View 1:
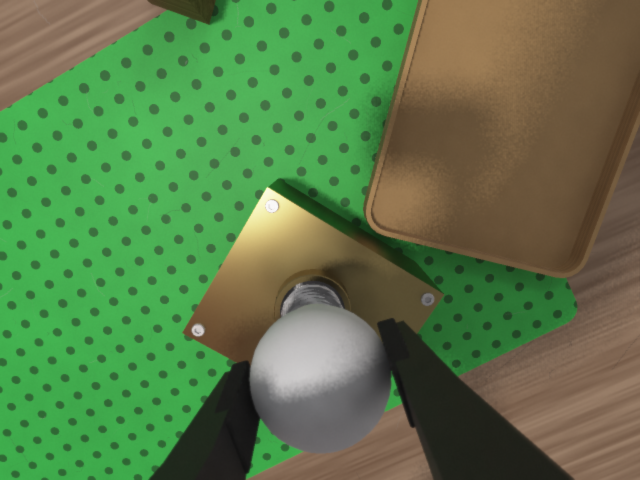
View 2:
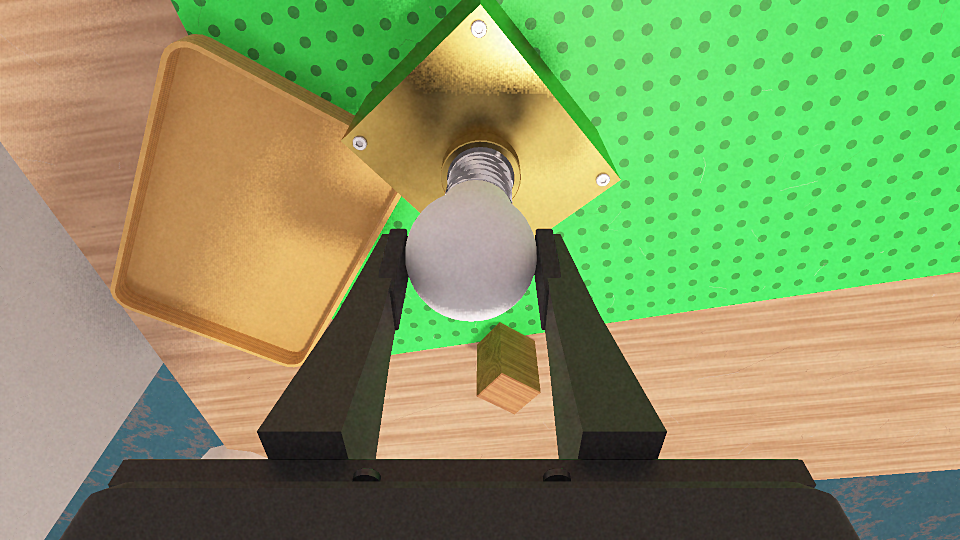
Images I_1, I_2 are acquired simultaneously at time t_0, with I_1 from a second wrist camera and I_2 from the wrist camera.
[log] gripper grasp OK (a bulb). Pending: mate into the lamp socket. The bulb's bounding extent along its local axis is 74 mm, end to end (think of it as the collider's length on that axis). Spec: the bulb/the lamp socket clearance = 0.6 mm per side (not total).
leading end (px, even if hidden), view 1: [312, 312]
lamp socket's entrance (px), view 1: [312, 312]
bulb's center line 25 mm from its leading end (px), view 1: [315, 337]
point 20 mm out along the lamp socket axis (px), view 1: [312, 331]
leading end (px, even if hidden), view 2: [480, 179]
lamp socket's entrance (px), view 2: [480, 178]
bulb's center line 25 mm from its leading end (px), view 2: [476, 211]
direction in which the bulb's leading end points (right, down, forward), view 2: [0.05, -0.59, 0.81]
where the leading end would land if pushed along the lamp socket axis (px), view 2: [480, 179]
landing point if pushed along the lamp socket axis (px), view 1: [312, 311]

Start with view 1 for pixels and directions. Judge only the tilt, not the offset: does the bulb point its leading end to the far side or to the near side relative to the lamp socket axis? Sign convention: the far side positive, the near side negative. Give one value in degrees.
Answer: 1

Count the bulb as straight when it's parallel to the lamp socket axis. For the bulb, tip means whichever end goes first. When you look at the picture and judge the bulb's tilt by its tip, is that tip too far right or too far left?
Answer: The tip is too far left.

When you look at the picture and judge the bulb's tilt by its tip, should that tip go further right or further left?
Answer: The tip should go further right.

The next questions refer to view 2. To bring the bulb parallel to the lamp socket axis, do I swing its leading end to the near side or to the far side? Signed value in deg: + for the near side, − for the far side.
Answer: 0
